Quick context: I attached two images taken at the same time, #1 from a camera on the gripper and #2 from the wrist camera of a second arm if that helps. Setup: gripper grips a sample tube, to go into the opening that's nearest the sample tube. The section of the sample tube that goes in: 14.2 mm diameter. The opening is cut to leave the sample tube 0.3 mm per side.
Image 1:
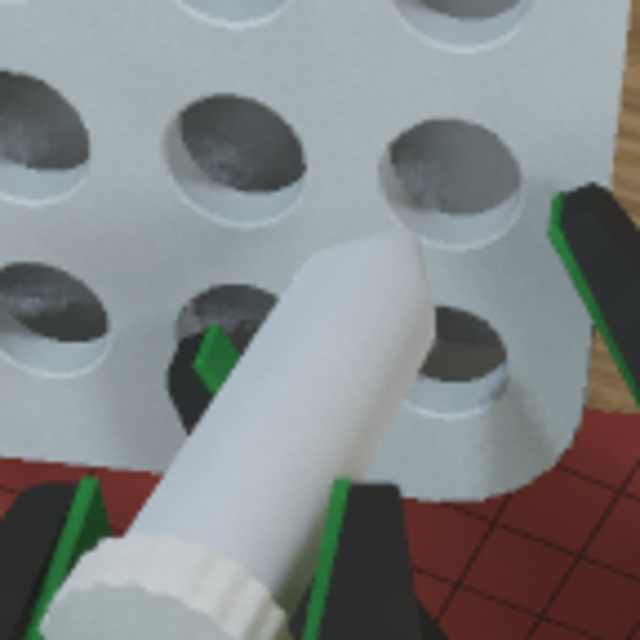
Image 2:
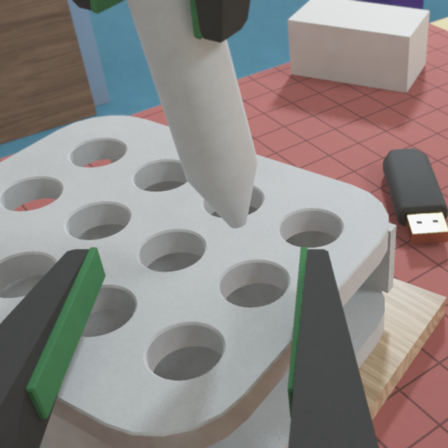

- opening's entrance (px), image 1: (450,185)
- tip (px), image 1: (403,242)
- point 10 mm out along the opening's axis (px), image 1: (439,234)
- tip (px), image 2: (237,223)
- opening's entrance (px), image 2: (254,282)
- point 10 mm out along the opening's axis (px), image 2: (249,246)
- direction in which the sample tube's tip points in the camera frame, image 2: [0.15, 0.79, 0.60]
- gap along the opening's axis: 13.9 mm
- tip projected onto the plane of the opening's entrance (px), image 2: (244,275)
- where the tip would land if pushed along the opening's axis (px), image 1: (421,174)
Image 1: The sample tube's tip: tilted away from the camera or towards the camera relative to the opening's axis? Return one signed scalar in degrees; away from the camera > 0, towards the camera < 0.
-2.6
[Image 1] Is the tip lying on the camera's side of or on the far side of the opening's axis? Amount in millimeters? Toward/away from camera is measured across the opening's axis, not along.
camera's side, 0.4 mm
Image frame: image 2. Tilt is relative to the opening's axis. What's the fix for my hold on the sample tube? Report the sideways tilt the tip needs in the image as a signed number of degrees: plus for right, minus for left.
-7.7°
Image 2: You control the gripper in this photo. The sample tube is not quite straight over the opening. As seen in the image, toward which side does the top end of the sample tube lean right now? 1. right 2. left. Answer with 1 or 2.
2
